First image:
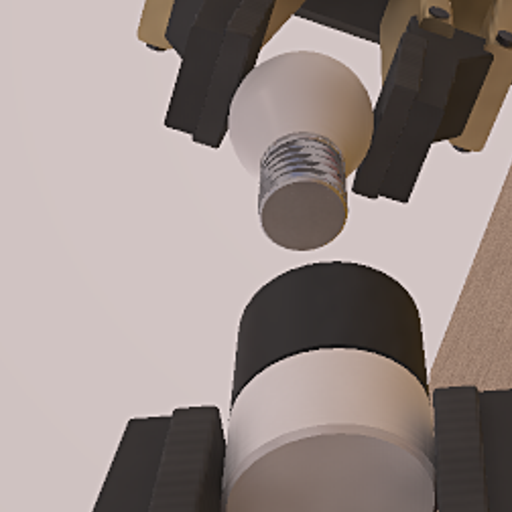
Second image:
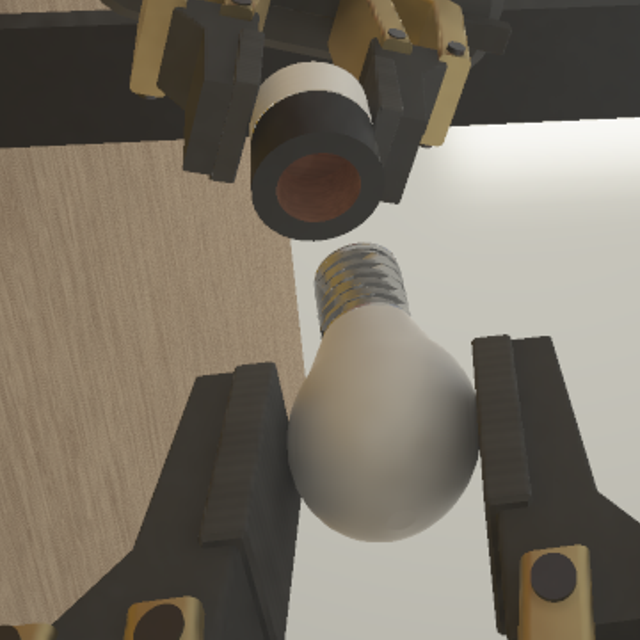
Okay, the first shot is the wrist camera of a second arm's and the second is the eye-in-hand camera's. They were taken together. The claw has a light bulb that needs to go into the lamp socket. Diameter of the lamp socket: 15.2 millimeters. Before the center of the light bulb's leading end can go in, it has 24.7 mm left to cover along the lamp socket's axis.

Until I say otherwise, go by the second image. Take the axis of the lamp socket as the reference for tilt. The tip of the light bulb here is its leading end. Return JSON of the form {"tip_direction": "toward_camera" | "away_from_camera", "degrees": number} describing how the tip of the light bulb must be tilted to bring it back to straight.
{"tip_direction": "away_from_camera", "degrees": 3}
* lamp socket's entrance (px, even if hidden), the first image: x=330, y=333
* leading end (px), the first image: x=303, y=216
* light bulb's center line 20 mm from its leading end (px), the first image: x=302, y=150
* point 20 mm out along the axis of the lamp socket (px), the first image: x=330, y=240
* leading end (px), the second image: x=356, y=273
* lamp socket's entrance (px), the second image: x=319, y=188
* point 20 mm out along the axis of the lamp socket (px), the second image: x=328, y=259
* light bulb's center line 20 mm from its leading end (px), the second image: x=374, y=372
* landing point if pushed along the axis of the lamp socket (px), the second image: x=342, y=184
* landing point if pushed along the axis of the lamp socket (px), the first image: x=299, y=328
